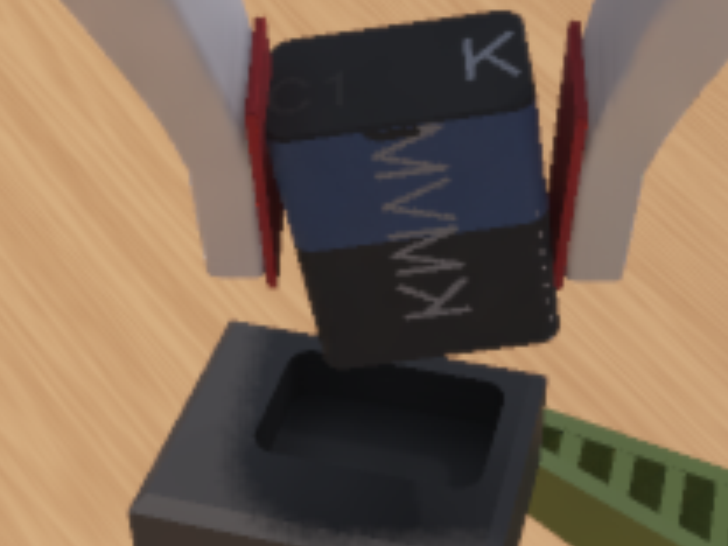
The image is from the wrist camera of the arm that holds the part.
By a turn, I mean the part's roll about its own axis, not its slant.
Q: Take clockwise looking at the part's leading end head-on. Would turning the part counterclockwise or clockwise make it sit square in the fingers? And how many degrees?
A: 2.9° counterclockwise
